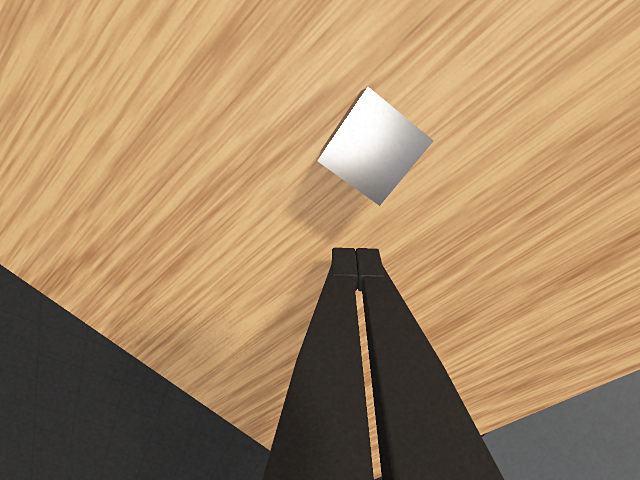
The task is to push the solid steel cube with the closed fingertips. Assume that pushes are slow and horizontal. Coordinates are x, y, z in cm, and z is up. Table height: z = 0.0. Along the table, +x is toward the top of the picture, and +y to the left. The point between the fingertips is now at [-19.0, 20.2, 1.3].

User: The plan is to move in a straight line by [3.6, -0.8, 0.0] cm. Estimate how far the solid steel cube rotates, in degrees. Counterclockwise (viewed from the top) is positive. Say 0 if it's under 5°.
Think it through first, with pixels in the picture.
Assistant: The push goes from [355, 255] to [380, 174].
In the picture, it goes mostly up.
The center of mass is at [369, 146].
The push's line passes right of the center of mass.
Pushing up, right of the center of mass, turns it counterclockwise.
Answer: 16

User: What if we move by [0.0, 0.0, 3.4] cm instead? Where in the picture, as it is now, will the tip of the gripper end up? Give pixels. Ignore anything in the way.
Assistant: [361, 301]

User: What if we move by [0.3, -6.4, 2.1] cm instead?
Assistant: [533, 279]

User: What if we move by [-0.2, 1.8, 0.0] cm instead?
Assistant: [314, 258]
